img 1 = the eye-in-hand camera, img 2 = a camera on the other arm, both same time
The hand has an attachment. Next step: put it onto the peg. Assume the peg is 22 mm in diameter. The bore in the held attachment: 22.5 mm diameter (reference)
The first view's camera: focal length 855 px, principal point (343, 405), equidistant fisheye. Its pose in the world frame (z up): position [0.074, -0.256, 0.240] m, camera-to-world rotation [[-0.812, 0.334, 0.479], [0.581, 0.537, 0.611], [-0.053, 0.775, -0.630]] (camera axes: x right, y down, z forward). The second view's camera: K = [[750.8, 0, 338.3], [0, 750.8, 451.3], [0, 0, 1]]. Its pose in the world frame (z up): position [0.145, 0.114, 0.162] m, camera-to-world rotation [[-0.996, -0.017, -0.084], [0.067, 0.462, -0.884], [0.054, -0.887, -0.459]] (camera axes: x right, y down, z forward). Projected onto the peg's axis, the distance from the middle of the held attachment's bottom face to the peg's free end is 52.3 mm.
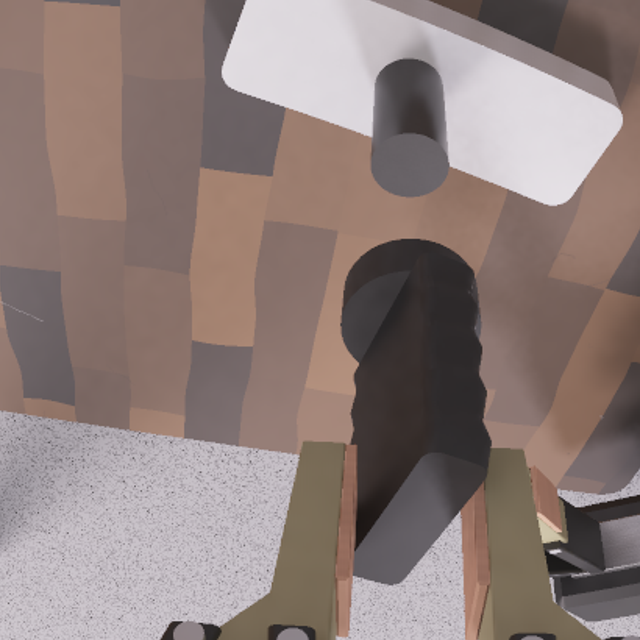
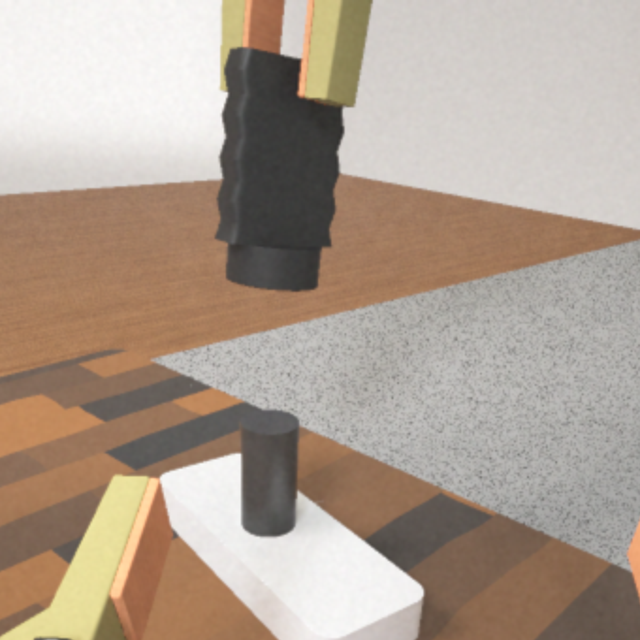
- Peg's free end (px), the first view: (409, 166)
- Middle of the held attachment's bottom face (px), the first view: (410, 294)
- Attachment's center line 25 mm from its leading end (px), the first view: (411, 364)
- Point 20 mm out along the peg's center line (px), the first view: (410, 209)
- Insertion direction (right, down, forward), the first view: [0.05, -0.77, 0.63]
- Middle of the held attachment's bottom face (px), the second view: (271, 282)
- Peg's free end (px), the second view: (270, 421)
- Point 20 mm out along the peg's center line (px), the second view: (270, 371)
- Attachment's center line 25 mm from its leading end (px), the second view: (278, 205)
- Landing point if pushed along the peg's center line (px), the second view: (269, 421)
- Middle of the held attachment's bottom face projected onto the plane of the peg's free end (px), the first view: (409, 166)

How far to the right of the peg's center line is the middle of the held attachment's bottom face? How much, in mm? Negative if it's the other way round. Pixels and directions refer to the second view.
0

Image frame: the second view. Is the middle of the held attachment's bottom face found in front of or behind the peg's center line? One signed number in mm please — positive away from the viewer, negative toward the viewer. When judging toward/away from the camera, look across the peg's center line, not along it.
0

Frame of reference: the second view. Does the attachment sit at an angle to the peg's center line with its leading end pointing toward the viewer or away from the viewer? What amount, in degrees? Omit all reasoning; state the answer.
6° toward

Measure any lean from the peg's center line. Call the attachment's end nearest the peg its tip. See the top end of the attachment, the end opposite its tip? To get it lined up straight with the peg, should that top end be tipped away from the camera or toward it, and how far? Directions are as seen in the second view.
Toward the camera, 6 degrees.

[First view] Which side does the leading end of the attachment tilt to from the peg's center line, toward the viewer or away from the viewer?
Away
